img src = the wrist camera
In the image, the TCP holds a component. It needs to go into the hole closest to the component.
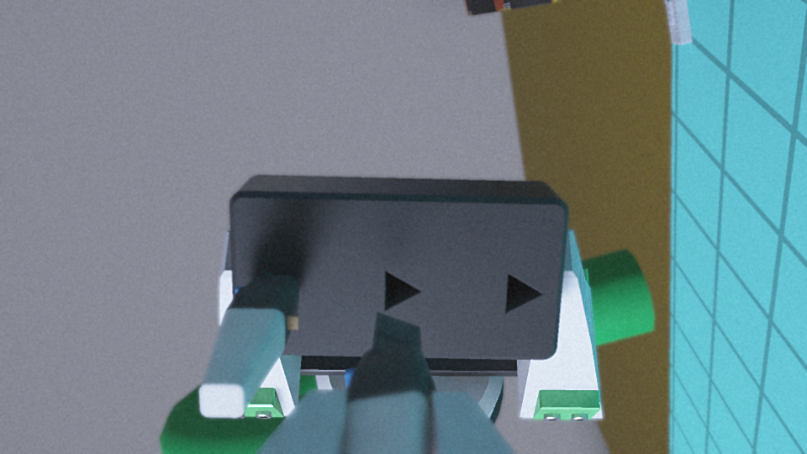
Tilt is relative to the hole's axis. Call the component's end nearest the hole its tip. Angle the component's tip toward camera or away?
toward
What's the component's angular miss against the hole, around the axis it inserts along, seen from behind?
11 degrees counterclockwise
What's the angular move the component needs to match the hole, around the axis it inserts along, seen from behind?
11 degrees clockwise
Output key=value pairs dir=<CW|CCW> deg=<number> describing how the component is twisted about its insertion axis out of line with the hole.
dir=CCW deg=11
